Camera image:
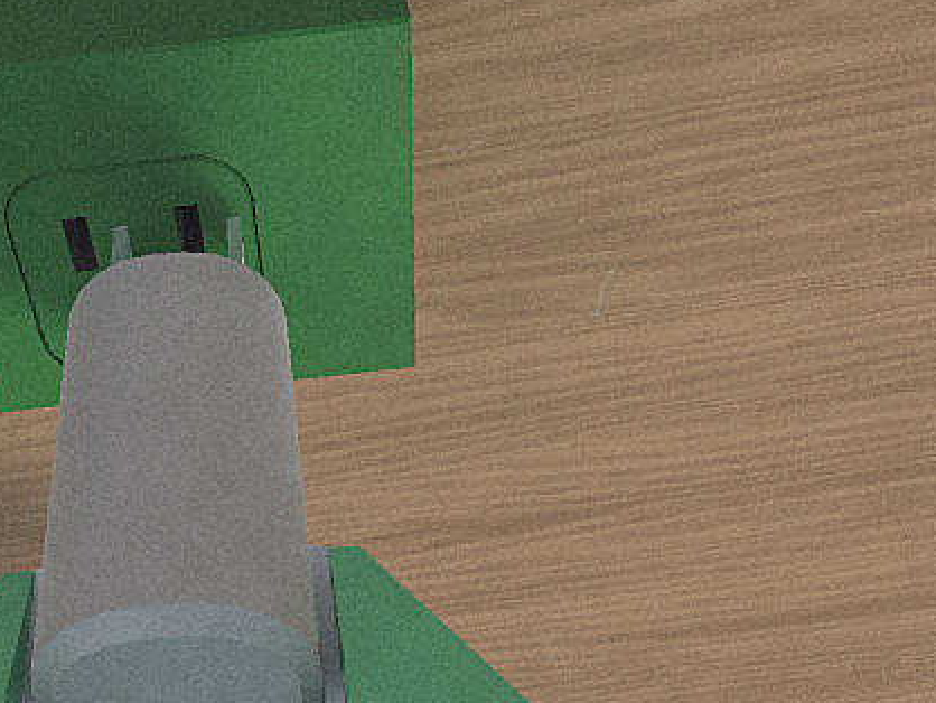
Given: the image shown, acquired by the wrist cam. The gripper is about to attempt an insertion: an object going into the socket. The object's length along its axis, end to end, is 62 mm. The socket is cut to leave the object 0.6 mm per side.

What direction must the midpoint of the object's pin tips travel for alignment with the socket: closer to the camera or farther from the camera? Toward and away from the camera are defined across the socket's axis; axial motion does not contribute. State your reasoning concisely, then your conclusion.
Tip at (184, 279), socket at (142, 273)
Gap along the axis ≈ 2.0 mm
Pushed straight in, it lands at (184, 269)
Its miss has a component of 5.5 px closer to the camera
Scale that way ≈ 6.71 px/mm
Offset = 5.5 / 6.71 = 0.8 mm
Final answer: farther

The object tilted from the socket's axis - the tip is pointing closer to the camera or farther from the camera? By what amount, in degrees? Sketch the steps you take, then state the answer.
If it were straight, the object would be seen about 39° from end-on
It's seen about 36° from end-on
Its rear end leans 39 - 36 = 3° closer to the camera, so its tip points farther from the camera
Final answer: farther, 3°

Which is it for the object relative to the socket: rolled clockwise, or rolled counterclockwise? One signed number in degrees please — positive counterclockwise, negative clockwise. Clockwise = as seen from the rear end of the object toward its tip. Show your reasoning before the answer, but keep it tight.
Across its tip, its midline runs from (124, 284) to (245, 275)
Matched to the socket, that would run from (124, 286) to (244, 272)
So it's rolled about 3° clockwise
Final answer: -3
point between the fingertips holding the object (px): (185, 577)
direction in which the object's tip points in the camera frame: [-0.05, -0.69, 0.72]
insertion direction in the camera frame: [-0.06, -0.72, 0.69]
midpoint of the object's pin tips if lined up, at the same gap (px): (142, 284)
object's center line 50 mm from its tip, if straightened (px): (189, 635)
